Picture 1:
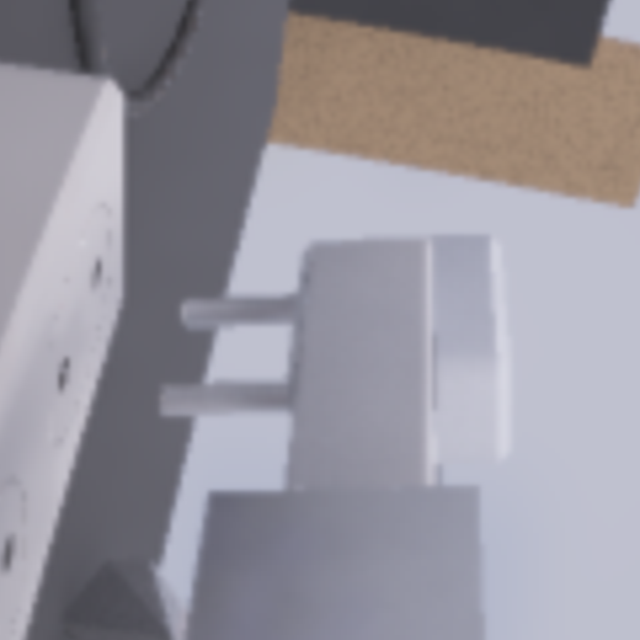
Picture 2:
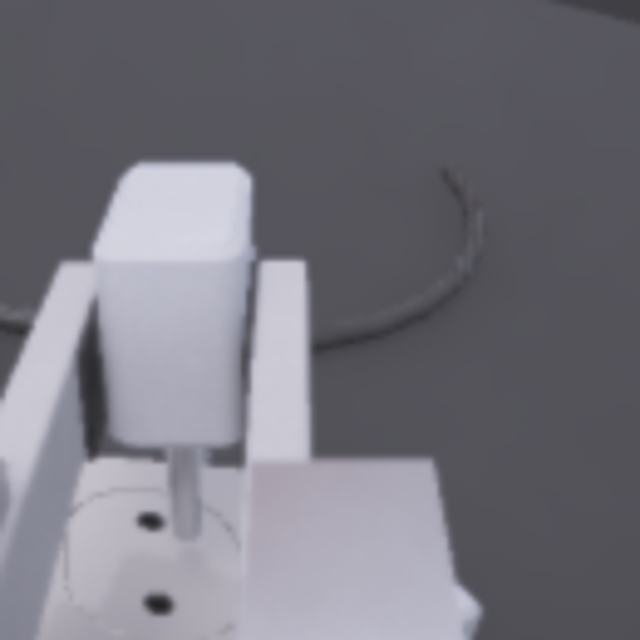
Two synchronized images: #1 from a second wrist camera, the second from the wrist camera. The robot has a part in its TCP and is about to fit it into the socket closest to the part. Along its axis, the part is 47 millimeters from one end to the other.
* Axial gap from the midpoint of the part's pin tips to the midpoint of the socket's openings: 13.7 mm
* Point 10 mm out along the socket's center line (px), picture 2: (165, 512)

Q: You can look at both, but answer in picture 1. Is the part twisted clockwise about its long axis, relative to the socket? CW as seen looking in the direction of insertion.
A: Yes
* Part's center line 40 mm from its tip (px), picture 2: (179, 246)
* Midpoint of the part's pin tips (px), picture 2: (192, 496)
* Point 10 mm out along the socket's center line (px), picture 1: (149, 333)
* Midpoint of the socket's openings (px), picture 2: (154, 560)
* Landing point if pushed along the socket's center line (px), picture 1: (81, 339)
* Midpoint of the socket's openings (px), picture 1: (80, 322)
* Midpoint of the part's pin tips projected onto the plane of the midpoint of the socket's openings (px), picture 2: (177, 563)
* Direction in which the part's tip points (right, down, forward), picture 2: [0.00, 0.89, 0.46]
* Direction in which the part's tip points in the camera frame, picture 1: [-1.00, 0.03, 0.03]

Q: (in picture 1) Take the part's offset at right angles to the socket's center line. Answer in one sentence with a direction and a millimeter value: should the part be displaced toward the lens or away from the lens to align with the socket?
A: It should be displaced 2.6 mm toward the lens.

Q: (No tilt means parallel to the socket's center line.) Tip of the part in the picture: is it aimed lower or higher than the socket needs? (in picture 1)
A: lower

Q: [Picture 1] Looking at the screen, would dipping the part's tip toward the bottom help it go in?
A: No
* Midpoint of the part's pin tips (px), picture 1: (174, 355)
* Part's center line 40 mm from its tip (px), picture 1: (458, 345)

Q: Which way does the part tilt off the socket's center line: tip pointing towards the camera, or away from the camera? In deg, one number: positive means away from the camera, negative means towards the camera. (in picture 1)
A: 7

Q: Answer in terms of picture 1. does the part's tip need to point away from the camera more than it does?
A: no
